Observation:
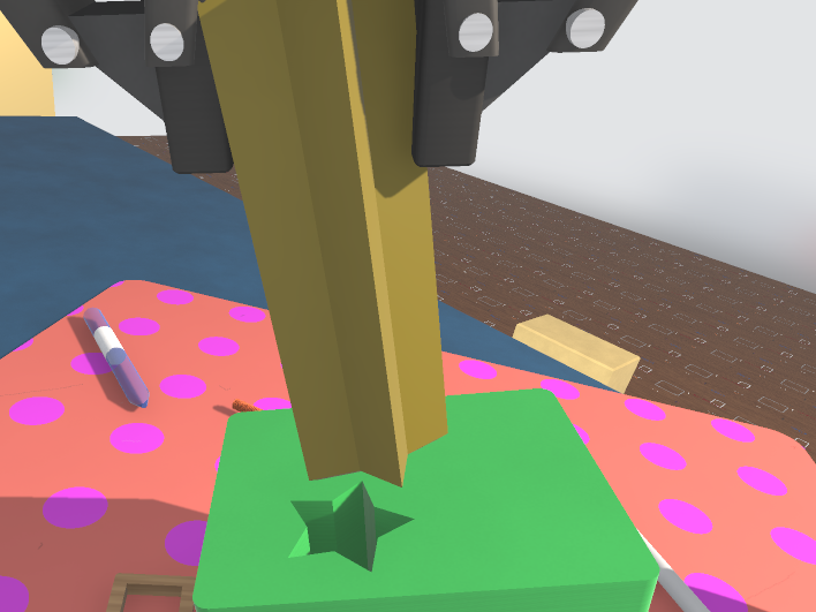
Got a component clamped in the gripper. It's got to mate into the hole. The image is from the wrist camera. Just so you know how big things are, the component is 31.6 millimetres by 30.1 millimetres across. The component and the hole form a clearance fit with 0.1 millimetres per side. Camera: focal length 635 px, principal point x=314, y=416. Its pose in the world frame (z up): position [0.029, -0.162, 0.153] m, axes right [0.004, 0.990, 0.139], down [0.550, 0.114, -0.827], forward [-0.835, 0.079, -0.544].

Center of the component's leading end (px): x=371, y=448
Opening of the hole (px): x=345, y=523
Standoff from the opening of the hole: 24.3 mm
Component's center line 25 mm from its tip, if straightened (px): x=366, y=345
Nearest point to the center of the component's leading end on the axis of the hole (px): x=337, y=443
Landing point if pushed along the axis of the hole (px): x=376, y=530
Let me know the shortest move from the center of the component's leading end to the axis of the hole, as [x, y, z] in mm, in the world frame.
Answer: [-2.9, -7.1, -1.7]
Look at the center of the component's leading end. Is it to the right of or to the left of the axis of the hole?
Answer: Right
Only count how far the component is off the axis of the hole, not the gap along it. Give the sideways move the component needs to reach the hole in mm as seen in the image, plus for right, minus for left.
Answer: -7.3 mm
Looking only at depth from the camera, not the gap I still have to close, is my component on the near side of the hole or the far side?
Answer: It's on the near side.
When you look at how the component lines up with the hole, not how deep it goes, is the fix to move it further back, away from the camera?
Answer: Yes
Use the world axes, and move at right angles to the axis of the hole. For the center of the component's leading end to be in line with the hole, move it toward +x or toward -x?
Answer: -x
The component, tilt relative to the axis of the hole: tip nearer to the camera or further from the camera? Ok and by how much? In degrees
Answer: 0.1° nearer
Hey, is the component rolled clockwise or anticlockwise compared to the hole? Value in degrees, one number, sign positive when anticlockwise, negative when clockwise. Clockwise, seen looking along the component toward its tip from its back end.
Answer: -0.8
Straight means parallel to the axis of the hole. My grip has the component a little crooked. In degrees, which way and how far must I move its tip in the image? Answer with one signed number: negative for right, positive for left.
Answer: 4.9°
